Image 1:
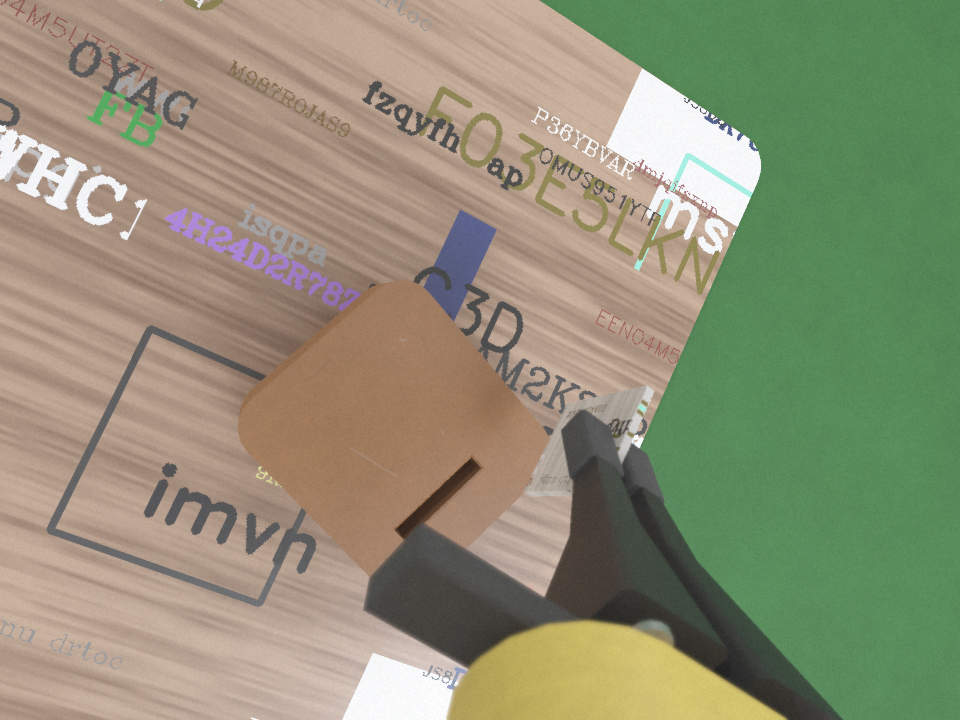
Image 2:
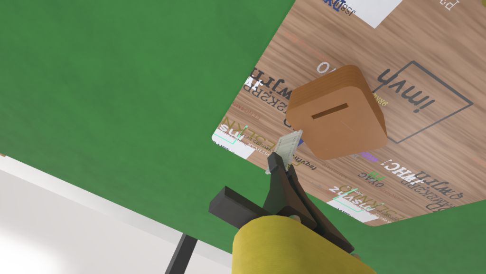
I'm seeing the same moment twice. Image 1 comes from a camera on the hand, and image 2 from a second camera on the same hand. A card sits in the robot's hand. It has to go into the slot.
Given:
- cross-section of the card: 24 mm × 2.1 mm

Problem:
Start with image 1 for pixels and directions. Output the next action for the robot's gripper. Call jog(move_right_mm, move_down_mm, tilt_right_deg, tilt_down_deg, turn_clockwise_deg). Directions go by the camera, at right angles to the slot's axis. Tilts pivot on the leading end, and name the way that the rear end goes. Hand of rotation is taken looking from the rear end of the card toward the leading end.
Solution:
jog(-22.8, 14.0, -8, 13, 14)
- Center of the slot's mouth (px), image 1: (439, 499)
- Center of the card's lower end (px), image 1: (548, 449)
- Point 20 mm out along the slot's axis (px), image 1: (459, 520)
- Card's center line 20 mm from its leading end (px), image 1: (595, 442)
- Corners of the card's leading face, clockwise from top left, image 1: (566, 403), (573, 408), (530, 496), (523, 491)
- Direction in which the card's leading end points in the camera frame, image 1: [-0.41, 0.17, 0.90]
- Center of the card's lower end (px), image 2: (290, 134)
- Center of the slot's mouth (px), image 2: (329, 112)
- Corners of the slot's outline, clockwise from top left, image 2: (311, 116), (346, 103), (348, 107), (313, 119)
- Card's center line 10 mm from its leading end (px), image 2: (286, 145)
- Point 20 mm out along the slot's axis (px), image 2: (327, 131)
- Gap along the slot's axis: 15 mm
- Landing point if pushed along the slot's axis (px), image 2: (293, 120)
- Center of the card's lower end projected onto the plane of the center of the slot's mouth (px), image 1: (526, 438)
